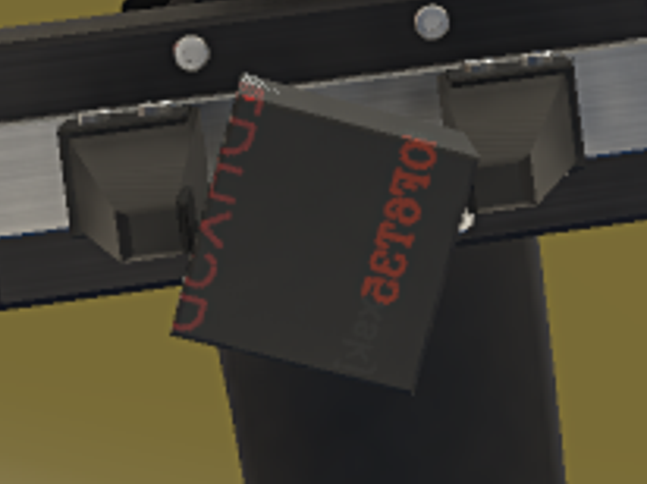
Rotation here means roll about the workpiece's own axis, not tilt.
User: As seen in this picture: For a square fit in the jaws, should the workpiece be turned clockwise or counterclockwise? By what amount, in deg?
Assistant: 23 degrees counterclockwise
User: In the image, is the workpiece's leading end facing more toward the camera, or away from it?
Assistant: Toward
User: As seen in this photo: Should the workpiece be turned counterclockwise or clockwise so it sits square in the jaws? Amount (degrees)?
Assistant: 23 degrees counterclockwise
